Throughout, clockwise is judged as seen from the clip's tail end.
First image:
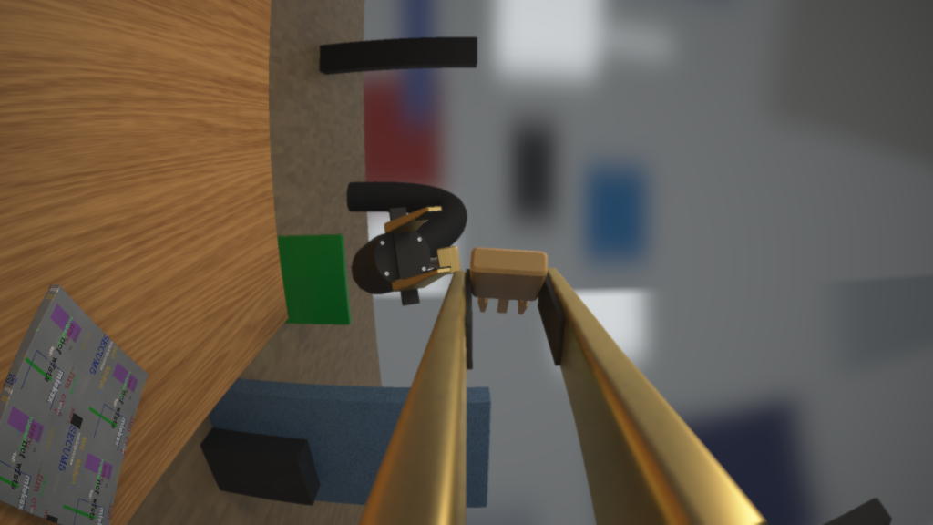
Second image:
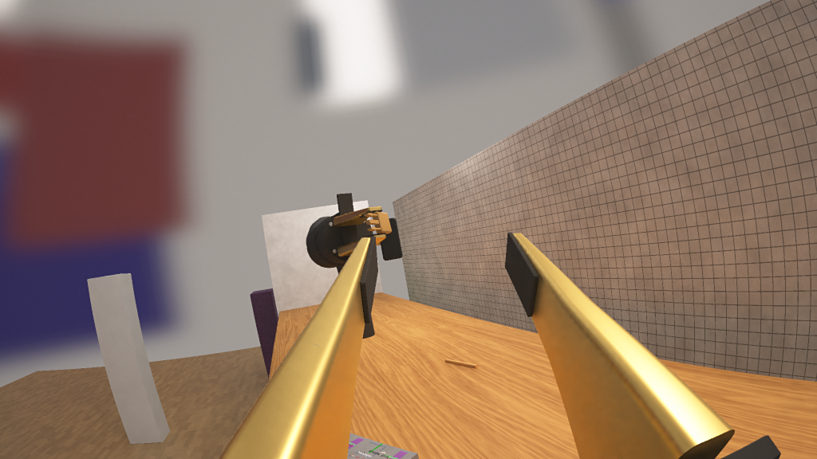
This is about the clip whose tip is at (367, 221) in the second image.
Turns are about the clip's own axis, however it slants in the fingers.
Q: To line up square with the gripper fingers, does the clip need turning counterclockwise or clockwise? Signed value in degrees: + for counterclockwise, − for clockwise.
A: 6
